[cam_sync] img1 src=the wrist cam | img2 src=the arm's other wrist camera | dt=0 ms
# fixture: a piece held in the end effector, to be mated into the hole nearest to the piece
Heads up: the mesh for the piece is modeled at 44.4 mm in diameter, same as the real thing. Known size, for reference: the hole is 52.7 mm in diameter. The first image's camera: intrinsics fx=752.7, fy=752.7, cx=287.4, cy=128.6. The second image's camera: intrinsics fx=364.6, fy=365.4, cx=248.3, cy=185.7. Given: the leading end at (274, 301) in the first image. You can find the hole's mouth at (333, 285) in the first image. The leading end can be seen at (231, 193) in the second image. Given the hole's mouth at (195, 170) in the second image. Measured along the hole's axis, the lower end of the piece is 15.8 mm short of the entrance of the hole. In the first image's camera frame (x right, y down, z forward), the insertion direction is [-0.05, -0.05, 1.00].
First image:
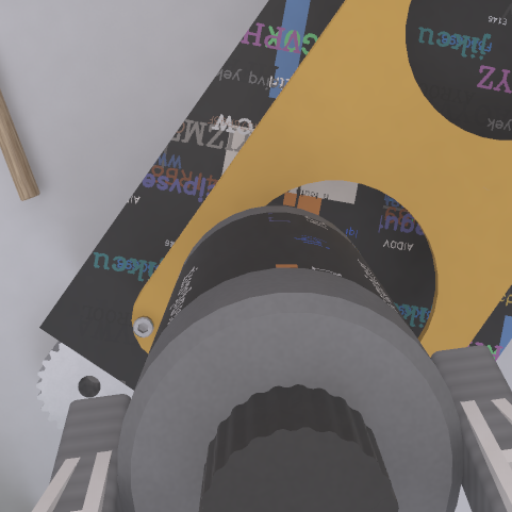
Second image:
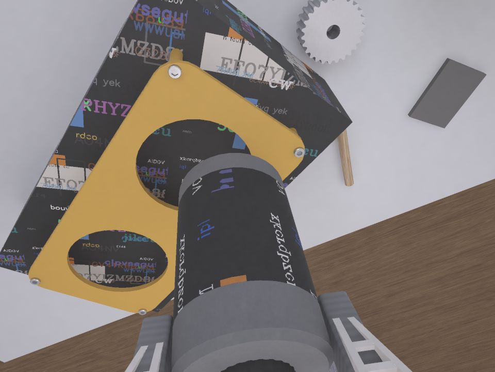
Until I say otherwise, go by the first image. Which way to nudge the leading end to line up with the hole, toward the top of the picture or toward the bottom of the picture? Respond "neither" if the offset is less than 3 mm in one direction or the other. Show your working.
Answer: Leading end at (274, 301), hole at (333, 285)
Gap along the axis ≈ 15.8 mm
Pushed straight in, it lands at (272, 283)
Its miss has a component of 2.7 px toward the top of the picture
Scale that way ≈ 3.99 px/mm
Offset = 2.7 / 3.99 = 0.7 mm
Answer: neither
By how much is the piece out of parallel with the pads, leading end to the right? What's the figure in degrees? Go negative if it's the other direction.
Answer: 0
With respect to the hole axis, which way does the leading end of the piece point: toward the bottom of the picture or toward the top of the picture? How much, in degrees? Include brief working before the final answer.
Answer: Leading end at (274, 301)
50 mm back along its center line: (283, 388)
If it were straight, that would be at (284, 387)
The difference has a component of 1.0 px toward the bottom of the picture
At about 6.14 px/mm, that's 1.0 / 6.14 = 0.2 mm
Its tail end leans asin(0.2 / 50) = 0° that way
Answer: 0°
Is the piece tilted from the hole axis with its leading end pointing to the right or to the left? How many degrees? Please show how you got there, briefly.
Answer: Leading end at (274, 301)
50 mm back along its center line: (283, 388)
If it were straight, that would be at (284, 387)
The difference has a component of 0.5 px to the left
At about 6.24 px/mm, that's 0.5 / 6.24 = 0.1 mm
Its tail end leans asin(0.1 / 50) = 0° that way
Answer: 0°
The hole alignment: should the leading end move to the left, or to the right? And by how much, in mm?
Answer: 15.3 mm right
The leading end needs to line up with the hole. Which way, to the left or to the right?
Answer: right
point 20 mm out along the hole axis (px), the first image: (343, 308)
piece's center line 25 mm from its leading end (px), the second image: (237, 236)
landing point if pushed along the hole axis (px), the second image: (229, 170)
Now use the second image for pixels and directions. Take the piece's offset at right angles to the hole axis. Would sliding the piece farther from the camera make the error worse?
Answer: Yes
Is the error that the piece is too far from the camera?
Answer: Yes
